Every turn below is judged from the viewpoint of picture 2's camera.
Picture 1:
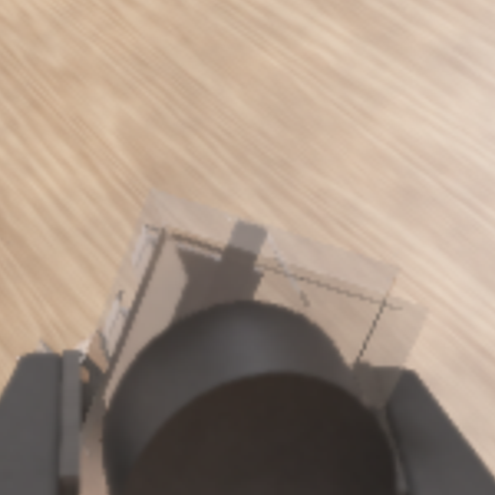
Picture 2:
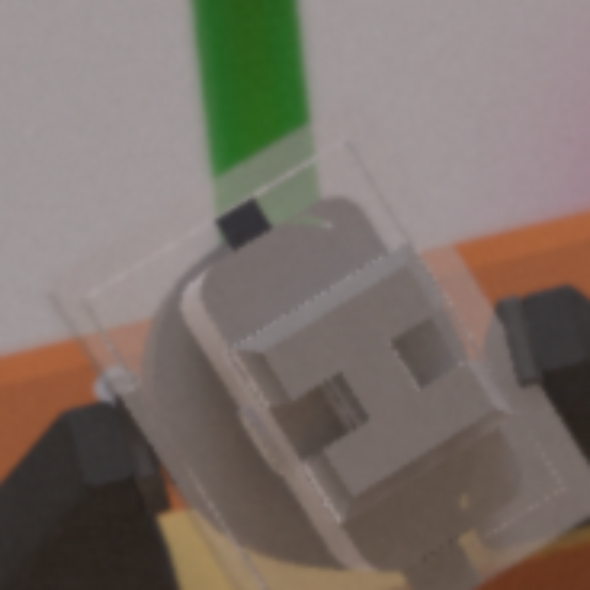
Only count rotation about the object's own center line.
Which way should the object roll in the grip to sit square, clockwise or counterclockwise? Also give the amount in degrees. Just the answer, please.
17 deg clockwise

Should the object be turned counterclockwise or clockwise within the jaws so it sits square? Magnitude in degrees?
17 deg clockwise
